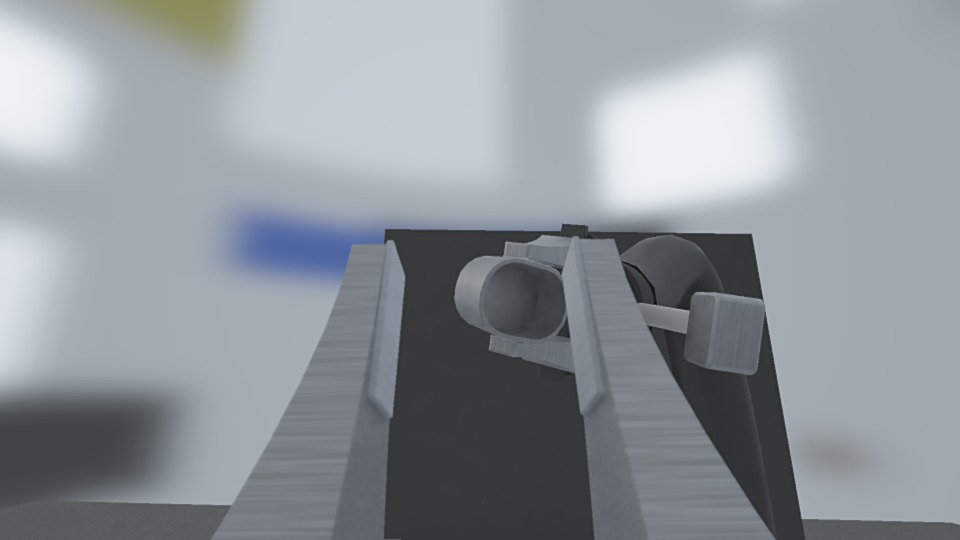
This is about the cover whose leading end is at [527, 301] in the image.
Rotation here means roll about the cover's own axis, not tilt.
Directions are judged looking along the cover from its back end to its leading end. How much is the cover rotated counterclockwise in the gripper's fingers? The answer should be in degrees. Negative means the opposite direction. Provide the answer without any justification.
+5
